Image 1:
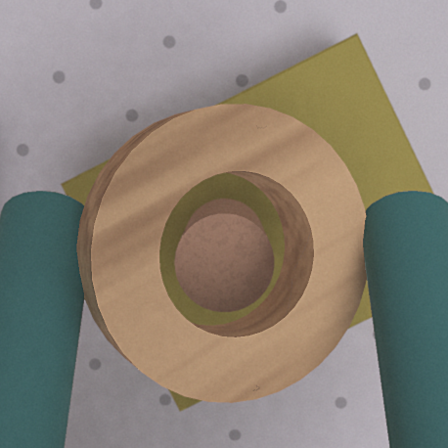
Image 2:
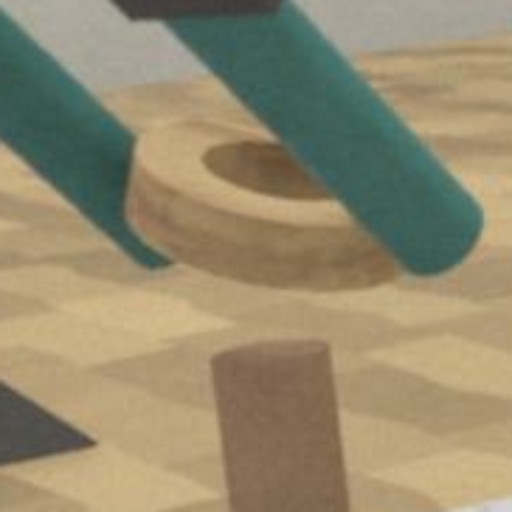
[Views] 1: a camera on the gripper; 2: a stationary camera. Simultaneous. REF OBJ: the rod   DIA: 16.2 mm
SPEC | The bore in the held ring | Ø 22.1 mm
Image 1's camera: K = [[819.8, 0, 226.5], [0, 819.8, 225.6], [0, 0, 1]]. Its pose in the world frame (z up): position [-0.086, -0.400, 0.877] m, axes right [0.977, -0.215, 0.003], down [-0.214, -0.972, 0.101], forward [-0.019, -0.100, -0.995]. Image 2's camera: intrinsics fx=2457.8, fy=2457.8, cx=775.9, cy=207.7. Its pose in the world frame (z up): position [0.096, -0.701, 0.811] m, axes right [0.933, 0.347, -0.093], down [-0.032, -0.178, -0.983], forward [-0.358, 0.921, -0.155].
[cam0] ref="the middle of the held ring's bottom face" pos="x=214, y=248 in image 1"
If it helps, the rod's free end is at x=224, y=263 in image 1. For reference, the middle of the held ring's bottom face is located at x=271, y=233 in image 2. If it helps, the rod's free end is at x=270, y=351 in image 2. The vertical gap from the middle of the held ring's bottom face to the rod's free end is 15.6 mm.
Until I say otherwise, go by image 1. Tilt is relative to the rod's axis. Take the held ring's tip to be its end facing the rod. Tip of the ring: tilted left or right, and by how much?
Left by 21°
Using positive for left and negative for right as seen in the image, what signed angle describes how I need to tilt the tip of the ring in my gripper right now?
-21°
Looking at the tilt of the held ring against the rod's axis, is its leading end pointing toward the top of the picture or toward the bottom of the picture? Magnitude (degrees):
Down, 2 degrees
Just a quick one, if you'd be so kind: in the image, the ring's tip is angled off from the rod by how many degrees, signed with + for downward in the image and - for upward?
+2°
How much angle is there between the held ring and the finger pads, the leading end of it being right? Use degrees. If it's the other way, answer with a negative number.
-21
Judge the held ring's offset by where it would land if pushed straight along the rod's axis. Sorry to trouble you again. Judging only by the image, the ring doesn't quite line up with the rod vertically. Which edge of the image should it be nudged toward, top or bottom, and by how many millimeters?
Bottom, 4.4 mm
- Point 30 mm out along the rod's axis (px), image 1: x=224, y=298
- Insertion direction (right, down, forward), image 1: [0.00, -0.10, 0.99]
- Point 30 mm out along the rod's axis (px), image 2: x=242, y=135
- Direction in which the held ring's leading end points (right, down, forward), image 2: [-0.24, 0.92, 0.31]
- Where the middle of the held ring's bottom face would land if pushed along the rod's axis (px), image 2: x=285, y=344
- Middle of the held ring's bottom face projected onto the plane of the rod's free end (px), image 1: x=215, y=236
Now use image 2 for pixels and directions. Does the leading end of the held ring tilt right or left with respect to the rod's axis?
Left
